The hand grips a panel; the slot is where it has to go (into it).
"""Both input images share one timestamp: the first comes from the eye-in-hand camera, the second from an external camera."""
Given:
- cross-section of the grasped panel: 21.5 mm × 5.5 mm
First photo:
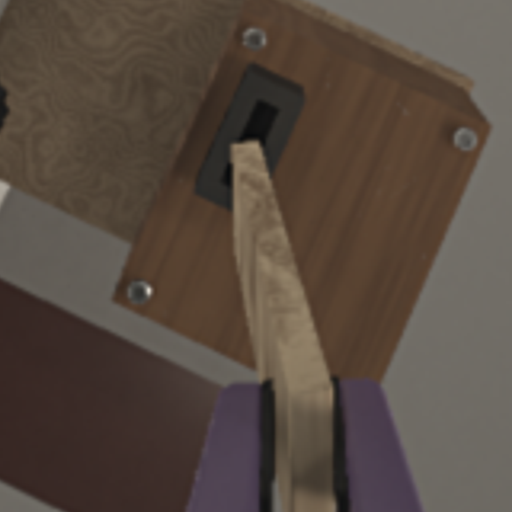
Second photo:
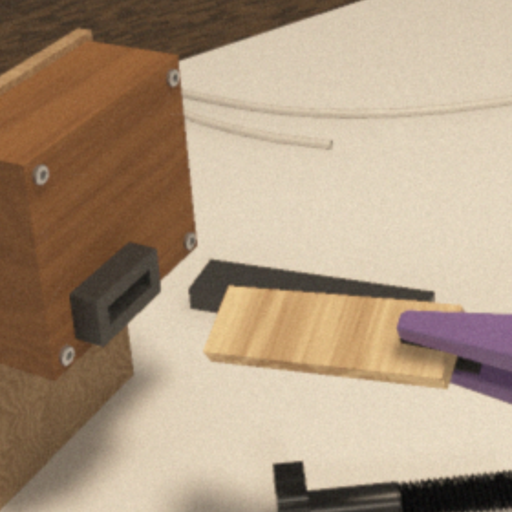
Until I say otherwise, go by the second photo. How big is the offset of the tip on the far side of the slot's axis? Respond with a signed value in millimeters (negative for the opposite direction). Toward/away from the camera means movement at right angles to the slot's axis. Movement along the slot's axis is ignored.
-0.9

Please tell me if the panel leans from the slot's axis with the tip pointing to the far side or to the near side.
far side

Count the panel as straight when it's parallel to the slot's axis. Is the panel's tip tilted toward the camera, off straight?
No.
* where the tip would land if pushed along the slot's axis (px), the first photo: (251, 140)
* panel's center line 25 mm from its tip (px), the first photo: (262, 261)

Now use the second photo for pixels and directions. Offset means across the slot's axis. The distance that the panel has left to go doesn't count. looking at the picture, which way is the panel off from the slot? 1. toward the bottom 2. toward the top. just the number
1

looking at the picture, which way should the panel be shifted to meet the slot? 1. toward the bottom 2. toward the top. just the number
2
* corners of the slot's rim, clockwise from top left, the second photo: (107, 307), (149, 268), (151, 286), (110, 325)

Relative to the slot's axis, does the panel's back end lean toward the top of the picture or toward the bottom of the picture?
up
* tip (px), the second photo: (219, 323)
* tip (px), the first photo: (246, 194)
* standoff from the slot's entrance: 32.0 mm
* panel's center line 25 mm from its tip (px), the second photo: (294, 330)
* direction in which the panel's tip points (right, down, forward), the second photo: [-0.84, 0.05, 0.54]

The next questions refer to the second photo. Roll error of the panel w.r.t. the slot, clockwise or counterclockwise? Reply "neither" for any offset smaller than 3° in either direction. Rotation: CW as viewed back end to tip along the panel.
counterclockwise

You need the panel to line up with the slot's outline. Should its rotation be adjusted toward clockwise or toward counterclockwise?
It should be adjusted toward clockwise.
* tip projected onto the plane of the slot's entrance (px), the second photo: (127, 298)
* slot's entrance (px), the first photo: (249, 145)
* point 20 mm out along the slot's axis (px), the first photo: (246, 177)
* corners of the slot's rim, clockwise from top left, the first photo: (257, 98), (280, 108), (242, 193), (219, 182)
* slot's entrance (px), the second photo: (130, 296)
